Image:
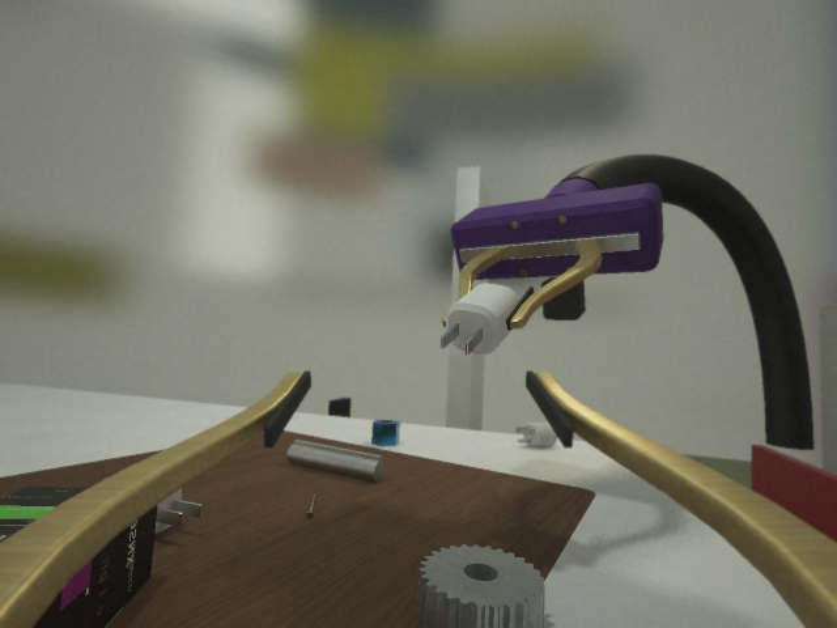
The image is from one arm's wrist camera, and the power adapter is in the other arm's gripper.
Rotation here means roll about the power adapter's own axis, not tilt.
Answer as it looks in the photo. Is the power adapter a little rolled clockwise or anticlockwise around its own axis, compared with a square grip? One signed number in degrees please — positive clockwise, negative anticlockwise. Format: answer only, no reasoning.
+11
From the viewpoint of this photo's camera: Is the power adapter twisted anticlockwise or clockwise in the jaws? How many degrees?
Clockwise, 11 degrees
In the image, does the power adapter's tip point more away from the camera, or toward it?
Toward
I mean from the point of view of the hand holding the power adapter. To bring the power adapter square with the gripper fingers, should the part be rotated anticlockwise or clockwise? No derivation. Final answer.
Clockwise
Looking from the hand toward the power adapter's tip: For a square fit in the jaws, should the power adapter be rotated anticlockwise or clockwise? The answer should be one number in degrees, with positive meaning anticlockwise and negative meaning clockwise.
-11
